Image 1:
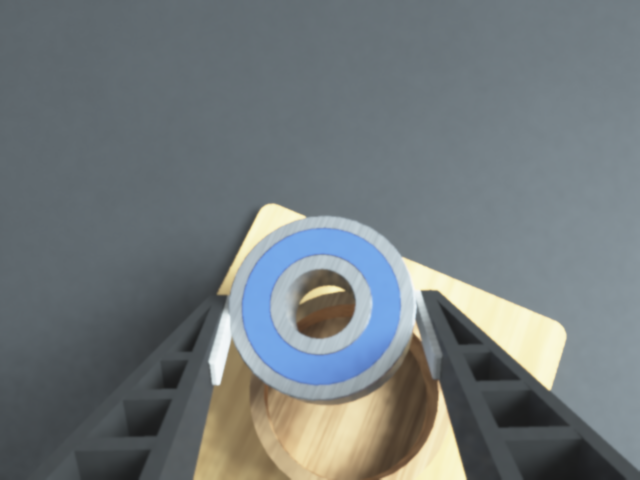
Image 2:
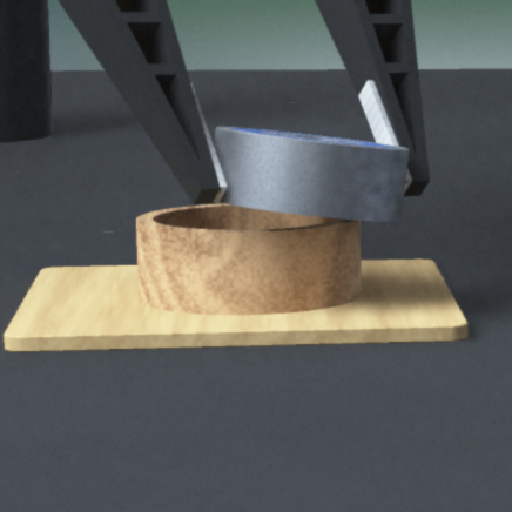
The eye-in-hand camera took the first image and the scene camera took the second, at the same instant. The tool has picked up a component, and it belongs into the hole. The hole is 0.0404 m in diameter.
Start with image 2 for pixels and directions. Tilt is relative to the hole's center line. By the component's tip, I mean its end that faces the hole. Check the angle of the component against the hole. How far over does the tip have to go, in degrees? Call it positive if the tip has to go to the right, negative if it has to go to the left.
+7°
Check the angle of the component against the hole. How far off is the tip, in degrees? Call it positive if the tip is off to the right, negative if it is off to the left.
-7°
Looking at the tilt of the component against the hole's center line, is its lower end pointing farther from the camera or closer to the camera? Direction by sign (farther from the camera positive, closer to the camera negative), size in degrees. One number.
-4
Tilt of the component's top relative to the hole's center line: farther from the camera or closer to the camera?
Farther
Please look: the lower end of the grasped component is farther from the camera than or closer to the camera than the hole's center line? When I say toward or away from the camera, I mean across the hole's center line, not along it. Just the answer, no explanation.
Closer
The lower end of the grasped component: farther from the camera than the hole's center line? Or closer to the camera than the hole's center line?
Closer
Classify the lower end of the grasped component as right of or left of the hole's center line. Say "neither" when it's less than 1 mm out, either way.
Right
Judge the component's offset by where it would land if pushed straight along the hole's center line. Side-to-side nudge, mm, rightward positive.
-12 mm
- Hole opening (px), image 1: (351, 389)
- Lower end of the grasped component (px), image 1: (327, 317)
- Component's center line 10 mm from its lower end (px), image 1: (322, 308)
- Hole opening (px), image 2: (248, 216)
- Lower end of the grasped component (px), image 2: (305, 208)
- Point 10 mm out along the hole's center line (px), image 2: (247, 169)
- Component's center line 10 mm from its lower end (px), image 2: (310, 160)
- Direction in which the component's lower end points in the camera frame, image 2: [-0.12, 0.99, 0.09]
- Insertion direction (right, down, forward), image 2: [0.01, 0.99, 0.17]
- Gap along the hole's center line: 0.3 cm
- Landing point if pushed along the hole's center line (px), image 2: (305, 223)
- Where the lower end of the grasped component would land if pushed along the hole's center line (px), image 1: (327, 320)
